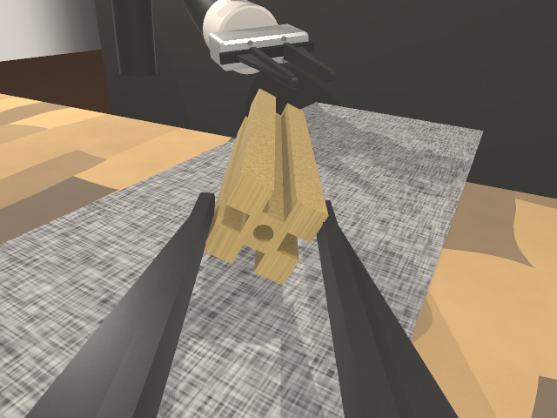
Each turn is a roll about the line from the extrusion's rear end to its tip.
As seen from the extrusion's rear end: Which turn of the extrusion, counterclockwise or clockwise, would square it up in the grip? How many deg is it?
counterclockwise, 24°

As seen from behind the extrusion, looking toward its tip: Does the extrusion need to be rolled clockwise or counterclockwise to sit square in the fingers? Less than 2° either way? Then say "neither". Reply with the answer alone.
counterclockwise

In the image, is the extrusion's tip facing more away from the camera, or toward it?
away

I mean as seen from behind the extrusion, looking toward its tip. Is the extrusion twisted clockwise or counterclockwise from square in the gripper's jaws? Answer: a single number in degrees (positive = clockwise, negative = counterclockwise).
24

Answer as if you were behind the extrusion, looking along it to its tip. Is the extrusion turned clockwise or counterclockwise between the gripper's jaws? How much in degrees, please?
clockwise, 24°
